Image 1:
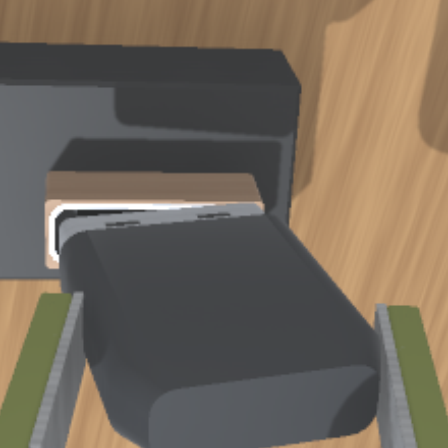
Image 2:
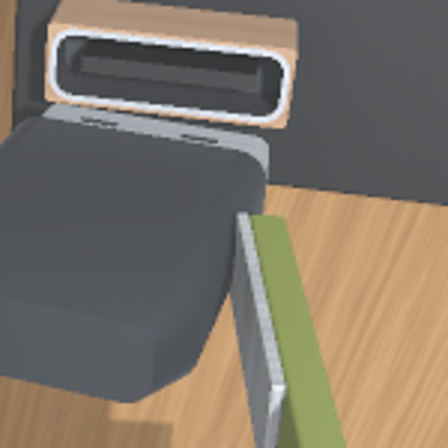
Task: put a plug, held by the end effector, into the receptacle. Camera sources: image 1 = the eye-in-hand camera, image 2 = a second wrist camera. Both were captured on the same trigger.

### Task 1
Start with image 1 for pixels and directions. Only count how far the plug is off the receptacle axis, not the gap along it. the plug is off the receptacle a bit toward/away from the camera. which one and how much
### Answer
toward, 4.8 mm

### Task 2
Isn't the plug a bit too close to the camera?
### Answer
Yes

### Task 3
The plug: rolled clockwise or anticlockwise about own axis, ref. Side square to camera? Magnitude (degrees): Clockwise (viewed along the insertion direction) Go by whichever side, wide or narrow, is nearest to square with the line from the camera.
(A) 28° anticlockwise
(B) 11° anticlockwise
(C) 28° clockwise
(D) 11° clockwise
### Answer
C

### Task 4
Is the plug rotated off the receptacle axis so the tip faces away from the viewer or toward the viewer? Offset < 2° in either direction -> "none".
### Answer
none

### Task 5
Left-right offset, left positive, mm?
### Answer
-1.0 mm

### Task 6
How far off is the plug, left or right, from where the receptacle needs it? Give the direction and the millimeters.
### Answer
1.0 mm right

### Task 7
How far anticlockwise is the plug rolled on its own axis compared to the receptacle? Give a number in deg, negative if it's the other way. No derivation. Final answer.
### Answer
2

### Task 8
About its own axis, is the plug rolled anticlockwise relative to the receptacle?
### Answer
yes

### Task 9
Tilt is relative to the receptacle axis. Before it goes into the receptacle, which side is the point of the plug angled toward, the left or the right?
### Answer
It's angled toward the left.

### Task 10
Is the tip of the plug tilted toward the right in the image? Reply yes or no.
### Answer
no
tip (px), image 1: (162, 234)
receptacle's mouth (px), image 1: (154, 235)
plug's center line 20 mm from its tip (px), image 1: (203, 304)
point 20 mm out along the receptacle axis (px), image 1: (164, 302)
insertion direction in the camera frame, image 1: [-0.13, -0.46, 0.88]
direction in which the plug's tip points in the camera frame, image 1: [-0.30, -0.45, 0.84]
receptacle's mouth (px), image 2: (167, 75)
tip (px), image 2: (154, 146)
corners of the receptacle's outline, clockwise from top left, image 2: (57, 32), (285, 58), (277, 118), (54, 92)
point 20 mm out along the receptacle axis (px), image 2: (151, 143)
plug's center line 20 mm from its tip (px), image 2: (103, 222)
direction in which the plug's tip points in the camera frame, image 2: [0.31, -0.43, 0.85]
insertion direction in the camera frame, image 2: [0.15, -0.45, 0.88]
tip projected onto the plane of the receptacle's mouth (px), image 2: (162, 112)
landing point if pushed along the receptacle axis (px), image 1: (157, 203)
